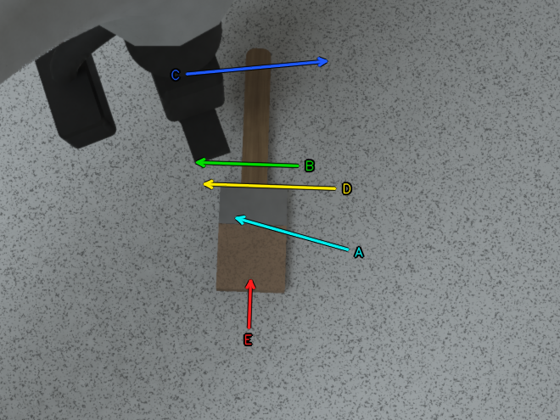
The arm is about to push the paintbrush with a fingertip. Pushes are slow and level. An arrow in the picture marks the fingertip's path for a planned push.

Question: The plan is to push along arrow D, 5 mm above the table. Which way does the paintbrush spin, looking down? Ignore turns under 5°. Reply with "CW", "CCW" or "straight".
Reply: CCW
